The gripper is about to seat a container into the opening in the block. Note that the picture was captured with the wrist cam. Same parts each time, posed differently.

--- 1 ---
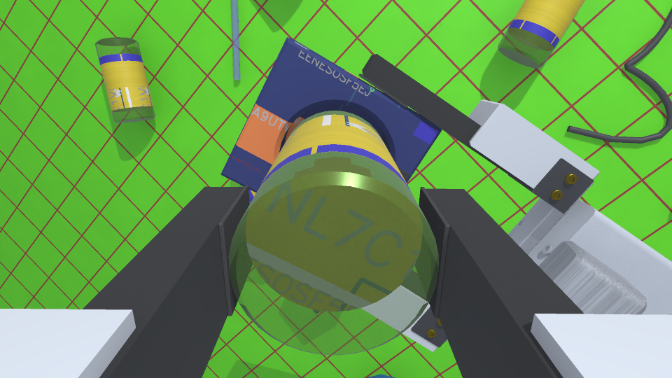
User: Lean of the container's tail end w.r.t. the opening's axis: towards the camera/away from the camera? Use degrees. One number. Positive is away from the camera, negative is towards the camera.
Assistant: 0
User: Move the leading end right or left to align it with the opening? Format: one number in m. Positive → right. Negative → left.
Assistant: 0.0000
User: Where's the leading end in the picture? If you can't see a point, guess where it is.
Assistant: x=334, y=162
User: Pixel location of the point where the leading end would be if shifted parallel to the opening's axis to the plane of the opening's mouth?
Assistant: x=334, y=162
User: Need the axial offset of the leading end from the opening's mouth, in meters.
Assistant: 0.0002 m

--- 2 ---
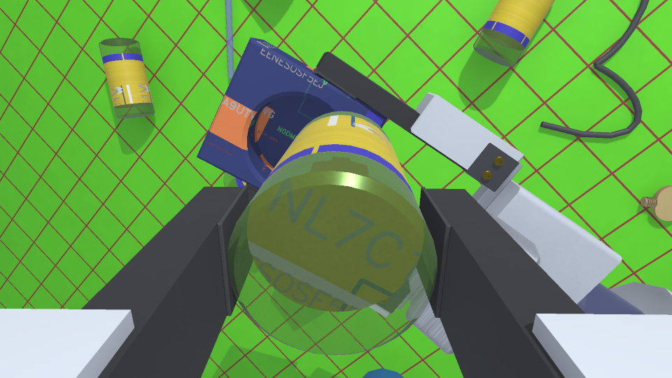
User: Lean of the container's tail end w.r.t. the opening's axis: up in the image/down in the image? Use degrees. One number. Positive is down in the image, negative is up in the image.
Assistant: 0
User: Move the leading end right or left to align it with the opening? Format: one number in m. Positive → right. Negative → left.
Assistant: -0.0228
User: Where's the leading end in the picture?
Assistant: x=342, y=162
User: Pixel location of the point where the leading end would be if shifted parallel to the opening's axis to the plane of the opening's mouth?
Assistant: x=342, y=149
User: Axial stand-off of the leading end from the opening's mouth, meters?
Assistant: Hard to tell when looking along the axis: roughly 0.0210 to 0.0400 m. A side view would settle it.
